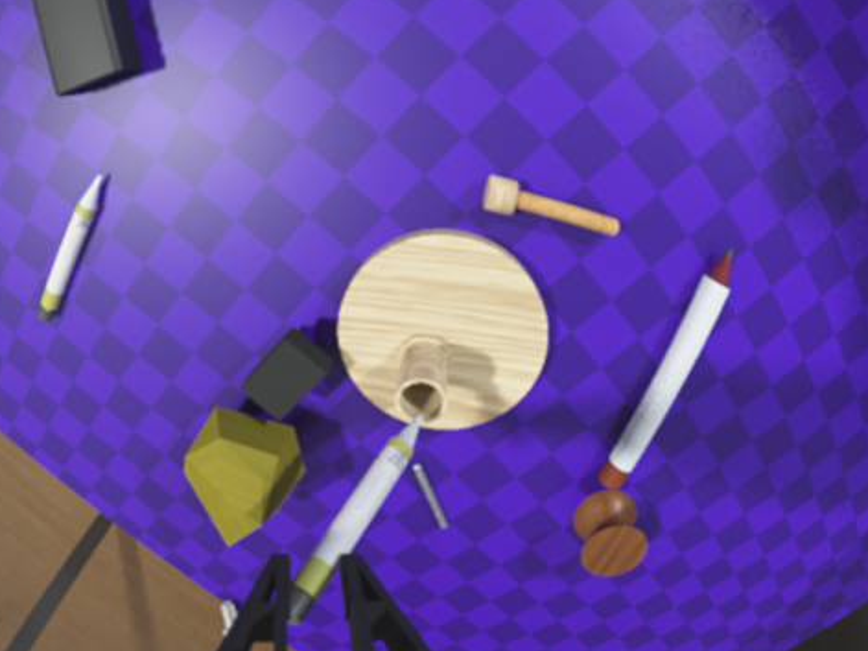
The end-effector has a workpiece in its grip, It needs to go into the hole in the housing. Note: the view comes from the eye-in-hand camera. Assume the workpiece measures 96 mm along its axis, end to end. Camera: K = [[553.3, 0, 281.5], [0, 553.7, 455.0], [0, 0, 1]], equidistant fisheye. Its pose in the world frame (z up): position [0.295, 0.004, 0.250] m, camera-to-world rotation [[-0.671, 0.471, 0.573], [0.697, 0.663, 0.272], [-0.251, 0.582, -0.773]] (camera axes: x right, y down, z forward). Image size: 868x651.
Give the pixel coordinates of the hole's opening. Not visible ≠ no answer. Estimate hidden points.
[421, 401]
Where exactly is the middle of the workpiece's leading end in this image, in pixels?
[420, 415]
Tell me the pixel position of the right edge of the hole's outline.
[443, 403]
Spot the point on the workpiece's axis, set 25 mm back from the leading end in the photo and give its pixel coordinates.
[392, 460]
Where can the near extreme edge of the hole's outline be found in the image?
[422, 382]
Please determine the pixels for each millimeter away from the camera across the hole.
2.1
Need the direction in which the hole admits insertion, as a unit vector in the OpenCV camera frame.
[0.25, -0.58, 0.77]
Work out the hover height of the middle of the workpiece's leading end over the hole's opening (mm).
8
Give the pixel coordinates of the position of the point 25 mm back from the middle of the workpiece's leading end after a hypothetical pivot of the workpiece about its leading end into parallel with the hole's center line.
[417, 452]
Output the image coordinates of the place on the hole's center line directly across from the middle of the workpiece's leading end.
[420, 411]
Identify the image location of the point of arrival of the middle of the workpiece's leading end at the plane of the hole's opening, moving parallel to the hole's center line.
[421, 405]
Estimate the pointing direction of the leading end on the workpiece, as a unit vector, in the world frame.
[-0.44, 0.05, -0.89]
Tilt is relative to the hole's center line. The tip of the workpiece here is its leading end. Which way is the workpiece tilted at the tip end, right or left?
Right
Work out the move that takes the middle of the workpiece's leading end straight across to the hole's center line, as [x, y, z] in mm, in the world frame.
[-0.9, -1.7, 0.0]
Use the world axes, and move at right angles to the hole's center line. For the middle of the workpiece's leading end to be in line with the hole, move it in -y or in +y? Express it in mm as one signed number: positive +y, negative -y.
-2
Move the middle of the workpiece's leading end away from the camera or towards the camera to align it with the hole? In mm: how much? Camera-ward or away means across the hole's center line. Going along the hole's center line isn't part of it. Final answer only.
2 mm towards
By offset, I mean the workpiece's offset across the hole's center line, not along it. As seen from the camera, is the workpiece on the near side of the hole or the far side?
far
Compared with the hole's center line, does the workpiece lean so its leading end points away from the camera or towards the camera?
towards
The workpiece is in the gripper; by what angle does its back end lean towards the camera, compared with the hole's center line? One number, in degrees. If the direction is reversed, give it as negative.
-16
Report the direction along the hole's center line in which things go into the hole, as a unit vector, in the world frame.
[0.00, 0.00, -1.00]
